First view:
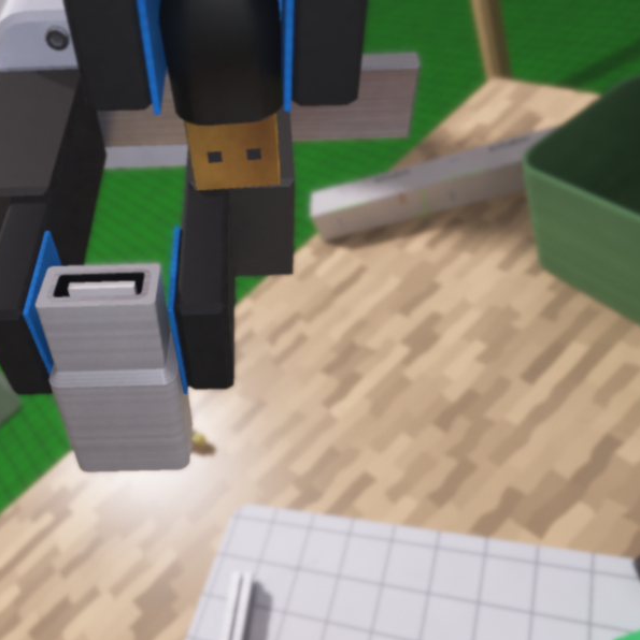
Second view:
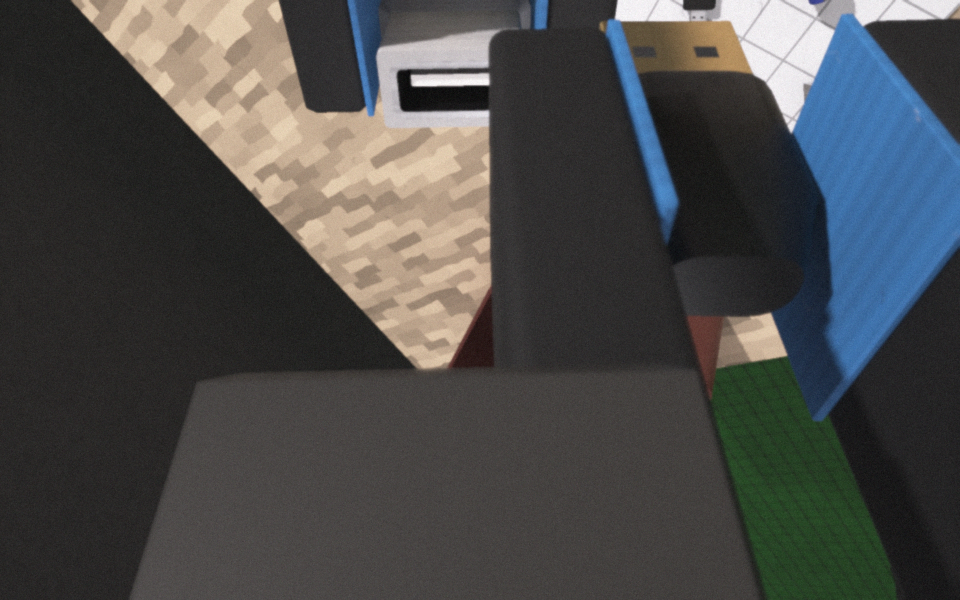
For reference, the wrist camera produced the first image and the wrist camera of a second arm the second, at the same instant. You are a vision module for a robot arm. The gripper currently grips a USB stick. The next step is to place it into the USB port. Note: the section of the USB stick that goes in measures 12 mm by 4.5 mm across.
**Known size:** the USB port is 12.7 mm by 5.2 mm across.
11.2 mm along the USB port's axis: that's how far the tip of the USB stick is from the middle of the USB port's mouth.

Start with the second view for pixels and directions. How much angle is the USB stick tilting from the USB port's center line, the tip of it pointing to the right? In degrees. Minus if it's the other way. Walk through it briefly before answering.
Tip at (660, 42)
30 mm back along its center line: (725, 280)
If it were straight, that would be at (765, 229)
The difference has a component of 37.6 px to the left
At about 16.92 px/mm, that's 37.6 / 16.92 = 2.2 mm
Its back end leans asin(2.2 / 30) = 4° that way, so its tip points to the right
Answer: 4
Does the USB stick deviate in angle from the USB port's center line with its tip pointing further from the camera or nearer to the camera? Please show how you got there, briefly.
Tip at (660, 42)
30 mm back along its center line: (725, 280)
If it were straight, that would be at (765, 229)
The difference has a component of 46.9 px further from the camera
At about 12.26 px/mm, that's 46.9 / 12.26 = 3.8 mm
Its back end leans asin(3.8 / 30) = 7° that way, so its tip points nearer to the camera
Answer: nearer
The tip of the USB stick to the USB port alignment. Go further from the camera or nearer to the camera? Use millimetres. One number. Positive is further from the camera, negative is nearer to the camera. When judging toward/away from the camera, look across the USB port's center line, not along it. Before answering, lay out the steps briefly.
The second view: tip at (660, 42), USB port at (452, 90)
The first view: tip at (238, 178), USB port at (99, 284)
Let g be the gap along the axis, d the offset away from the second view's camera, and s the offset to the right in the second view
s ≈ 22.1 mm
In the second view it looks -6.0 mm out along the axis: 0.41 g + 0.86 d - 0.31 s = -6.0
In the first view it looks 10.6 mm out along the axis: 0.79 g - 0.61 d - 0.04 s = 10.6
Solving: g = 11.2 mm, d = -4.3 mm
Answer: 4.3
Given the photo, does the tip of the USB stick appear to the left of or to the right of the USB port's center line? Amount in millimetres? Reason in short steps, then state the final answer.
Tip at (660, 42), USB port at (452, 90)
Gap along the axis ≈ 11.2 mm
Pushed straight in, it lands at (639, 3)
Its miss has a component of 199.4 px to the right
Scale that way ≈ 9.04 px/mm
Offset = 199.4 / 9.04 = 22.1 mm
Answer: right, 22.1 mm
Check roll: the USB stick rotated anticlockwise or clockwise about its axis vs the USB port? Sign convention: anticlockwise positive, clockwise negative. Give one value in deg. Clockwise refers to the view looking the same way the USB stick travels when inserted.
0
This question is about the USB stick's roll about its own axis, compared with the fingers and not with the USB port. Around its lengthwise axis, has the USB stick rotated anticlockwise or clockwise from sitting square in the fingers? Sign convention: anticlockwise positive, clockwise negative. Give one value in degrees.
0
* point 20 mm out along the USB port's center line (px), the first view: (70, 160)
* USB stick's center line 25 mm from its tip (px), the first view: (218, 6)
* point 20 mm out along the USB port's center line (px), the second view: (445, 181)
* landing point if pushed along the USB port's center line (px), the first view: (241, 242)
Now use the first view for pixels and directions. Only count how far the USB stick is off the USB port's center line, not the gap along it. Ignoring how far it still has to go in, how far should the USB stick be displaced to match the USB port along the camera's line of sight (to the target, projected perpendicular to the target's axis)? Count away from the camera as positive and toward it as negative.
-5.8 mm
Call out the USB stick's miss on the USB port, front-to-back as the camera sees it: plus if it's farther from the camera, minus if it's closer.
+5.8 mm
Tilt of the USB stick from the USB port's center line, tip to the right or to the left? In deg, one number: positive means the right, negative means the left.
4
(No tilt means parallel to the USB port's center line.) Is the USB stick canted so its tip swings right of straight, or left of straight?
Right
